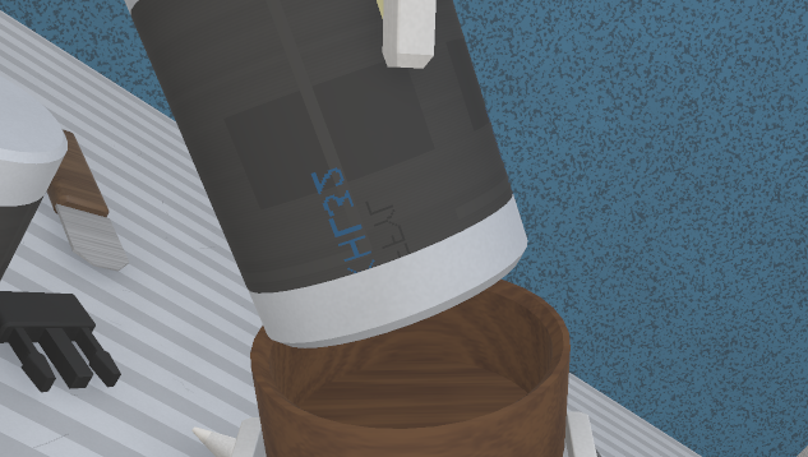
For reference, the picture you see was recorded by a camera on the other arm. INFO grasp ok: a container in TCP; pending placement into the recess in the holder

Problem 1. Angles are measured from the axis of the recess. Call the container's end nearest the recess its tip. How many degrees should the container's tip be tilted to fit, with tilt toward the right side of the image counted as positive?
-16°
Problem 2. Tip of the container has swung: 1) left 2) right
2
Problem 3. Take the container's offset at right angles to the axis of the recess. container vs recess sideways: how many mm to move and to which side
1.7 mm, right
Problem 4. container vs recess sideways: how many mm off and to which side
1.7 mm, left
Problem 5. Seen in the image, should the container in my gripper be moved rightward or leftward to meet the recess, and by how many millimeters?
Rightward, 1.7 mm
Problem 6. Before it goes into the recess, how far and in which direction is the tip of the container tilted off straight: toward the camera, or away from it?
13° toward the camera
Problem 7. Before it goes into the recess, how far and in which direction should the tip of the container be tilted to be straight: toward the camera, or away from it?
13° away from the camera
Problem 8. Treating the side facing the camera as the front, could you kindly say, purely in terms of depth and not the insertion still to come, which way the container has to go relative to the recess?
Toward the front
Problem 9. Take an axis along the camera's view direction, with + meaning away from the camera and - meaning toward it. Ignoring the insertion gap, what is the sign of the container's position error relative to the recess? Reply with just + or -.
+
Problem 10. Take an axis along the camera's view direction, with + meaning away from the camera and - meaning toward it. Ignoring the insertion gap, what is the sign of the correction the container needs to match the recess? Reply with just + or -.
-
